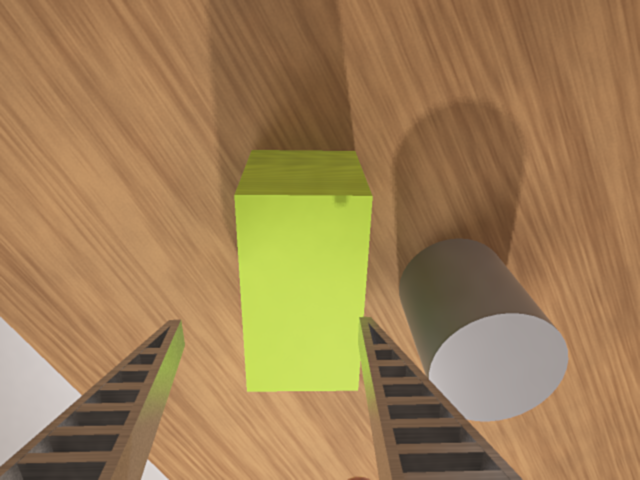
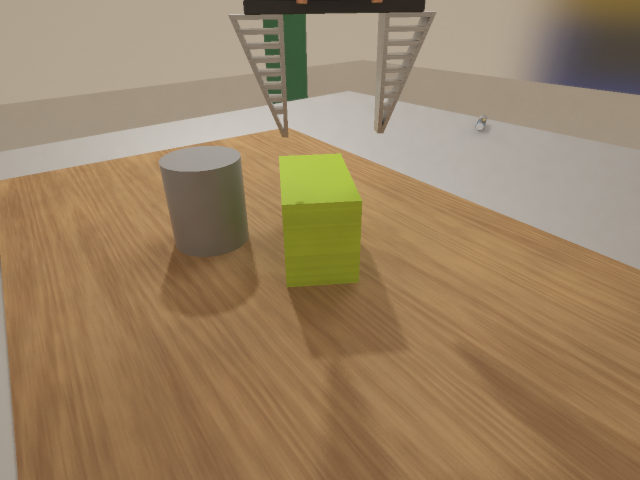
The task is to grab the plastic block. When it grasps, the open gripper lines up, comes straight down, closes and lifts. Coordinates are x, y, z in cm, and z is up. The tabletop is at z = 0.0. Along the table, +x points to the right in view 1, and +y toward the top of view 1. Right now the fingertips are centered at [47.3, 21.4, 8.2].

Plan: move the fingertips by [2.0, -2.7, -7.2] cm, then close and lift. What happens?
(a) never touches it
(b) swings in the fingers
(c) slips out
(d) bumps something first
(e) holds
d

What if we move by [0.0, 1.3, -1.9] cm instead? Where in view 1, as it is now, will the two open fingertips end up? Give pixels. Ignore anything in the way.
[192, 259] and [353, 258]

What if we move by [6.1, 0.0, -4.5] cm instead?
[373, 255] and [505, 254]

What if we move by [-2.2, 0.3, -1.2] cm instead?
[119, 302] and [284, 300]

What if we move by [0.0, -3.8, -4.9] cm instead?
[222, 334] and [342, 332]
